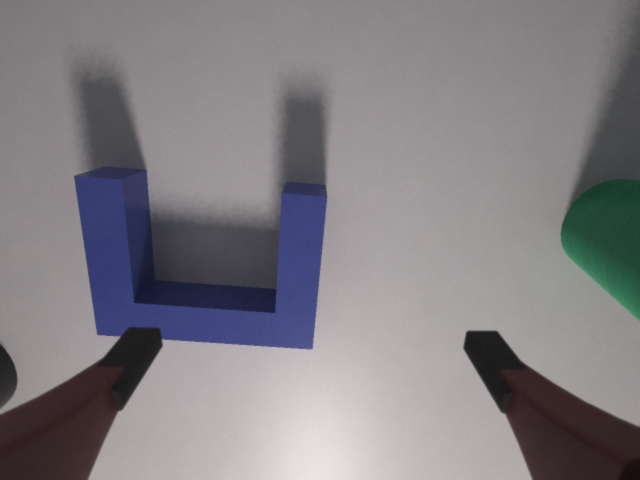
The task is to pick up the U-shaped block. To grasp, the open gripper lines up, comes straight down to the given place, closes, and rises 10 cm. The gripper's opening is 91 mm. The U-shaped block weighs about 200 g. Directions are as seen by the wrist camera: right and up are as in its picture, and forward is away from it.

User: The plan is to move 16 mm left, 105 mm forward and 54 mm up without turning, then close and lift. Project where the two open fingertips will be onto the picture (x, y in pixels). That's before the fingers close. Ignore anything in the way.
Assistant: [211, 197] and [366, 199]

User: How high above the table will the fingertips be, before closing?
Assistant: 16 mm

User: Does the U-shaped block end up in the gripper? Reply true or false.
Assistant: true
